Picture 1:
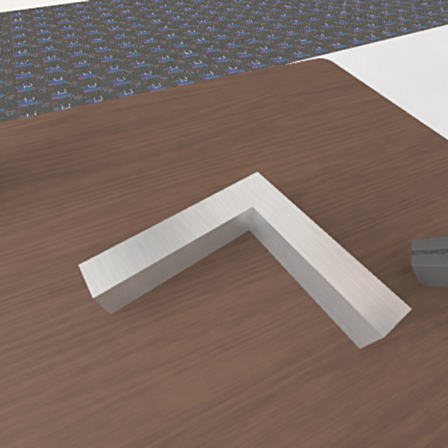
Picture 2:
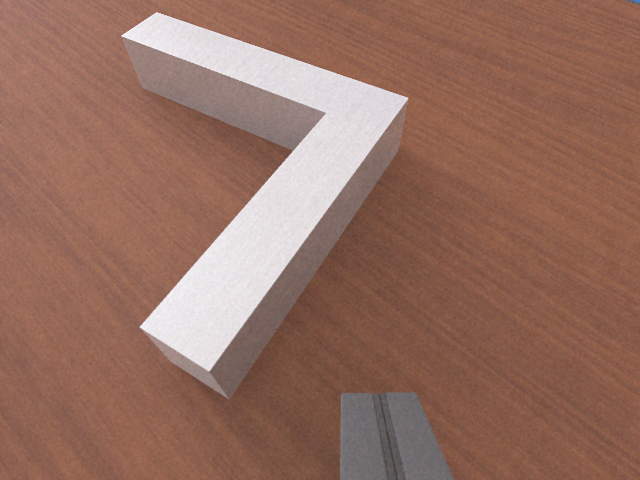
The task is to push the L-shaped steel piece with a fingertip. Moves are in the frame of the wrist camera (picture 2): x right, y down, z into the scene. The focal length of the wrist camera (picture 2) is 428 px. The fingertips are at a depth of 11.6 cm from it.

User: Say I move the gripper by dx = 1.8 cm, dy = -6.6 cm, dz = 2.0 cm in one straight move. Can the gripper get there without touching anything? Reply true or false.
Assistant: true

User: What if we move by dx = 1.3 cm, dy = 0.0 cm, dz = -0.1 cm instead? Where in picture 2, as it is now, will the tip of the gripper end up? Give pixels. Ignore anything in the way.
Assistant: [427, 429]

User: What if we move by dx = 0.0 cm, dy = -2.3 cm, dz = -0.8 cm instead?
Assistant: [382, 354]
